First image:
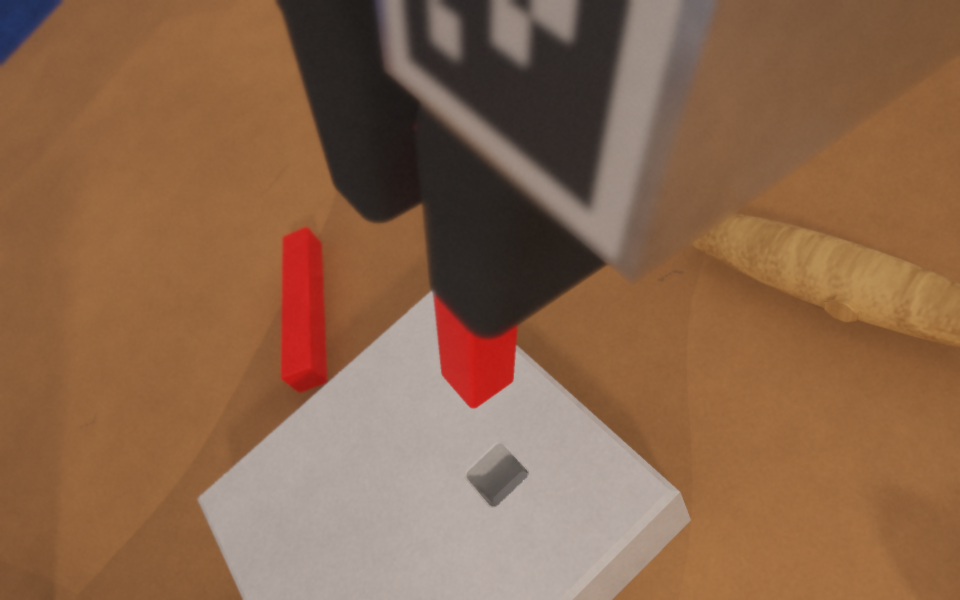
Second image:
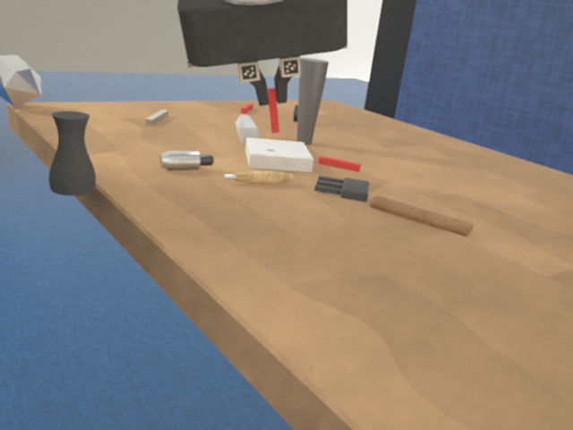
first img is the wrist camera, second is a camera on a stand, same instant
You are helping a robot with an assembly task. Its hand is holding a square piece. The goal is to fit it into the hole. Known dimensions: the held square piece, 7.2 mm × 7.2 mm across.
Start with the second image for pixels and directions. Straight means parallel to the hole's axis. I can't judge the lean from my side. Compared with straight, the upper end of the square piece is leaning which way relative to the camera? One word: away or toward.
toward
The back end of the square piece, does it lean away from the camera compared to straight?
No
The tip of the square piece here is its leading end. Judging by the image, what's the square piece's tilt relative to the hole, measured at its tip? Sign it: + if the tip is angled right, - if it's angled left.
11°
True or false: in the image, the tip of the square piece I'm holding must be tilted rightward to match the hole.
False
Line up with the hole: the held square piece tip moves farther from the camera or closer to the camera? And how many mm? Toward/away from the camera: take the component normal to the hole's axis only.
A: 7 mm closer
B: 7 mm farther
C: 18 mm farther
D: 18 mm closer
B
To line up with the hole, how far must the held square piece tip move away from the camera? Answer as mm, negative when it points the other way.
7
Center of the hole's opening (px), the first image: (495, 473)
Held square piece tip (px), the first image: (477, 376)
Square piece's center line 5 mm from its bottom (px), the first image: (477, 357)
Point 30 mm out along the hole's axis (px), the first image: (410, 382)
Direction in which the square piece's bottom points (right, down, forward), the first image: [0.01, 0.57, 0.82]
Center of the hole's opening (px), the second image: (271, 150)
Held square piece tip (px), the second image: (275, 131)
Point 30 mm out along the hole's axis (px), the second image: (274, 118)
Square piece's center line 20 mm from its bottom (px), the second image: (273, 111)
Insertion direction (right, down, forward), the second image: [-0.12, 0.92, 0.37]
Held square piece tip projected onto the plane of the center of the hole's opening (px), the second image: (273, 152)
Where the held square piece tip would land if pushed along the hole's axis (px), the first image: (523, 437)
